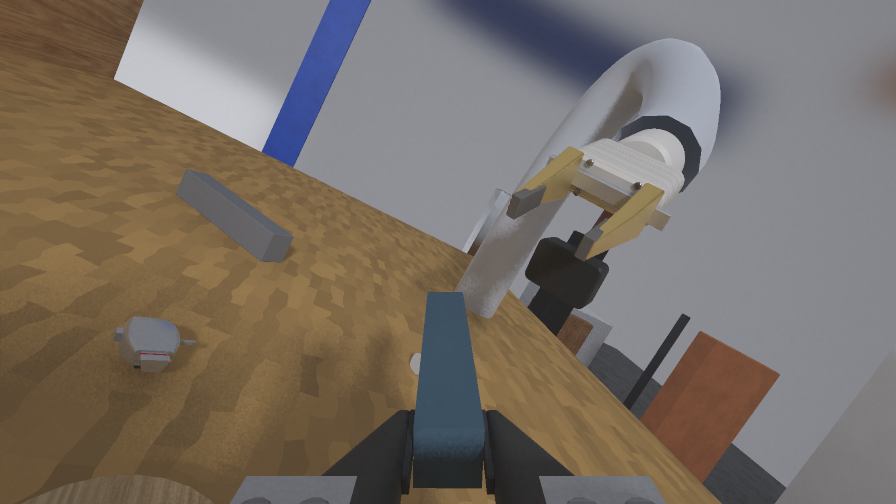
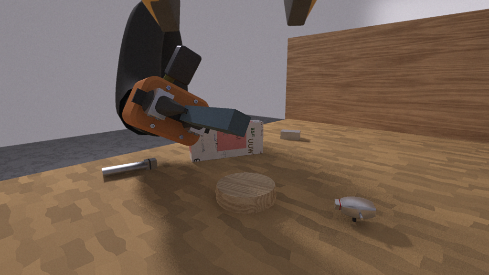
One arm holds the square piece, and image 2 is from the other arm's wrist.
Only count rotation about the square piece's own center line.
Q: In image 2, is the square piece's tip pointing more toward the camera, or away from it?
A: Toward

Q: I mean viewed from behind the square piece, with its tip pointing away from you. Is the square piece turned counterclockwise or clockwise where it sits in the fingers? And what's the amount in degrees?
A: Clockwise, 1°
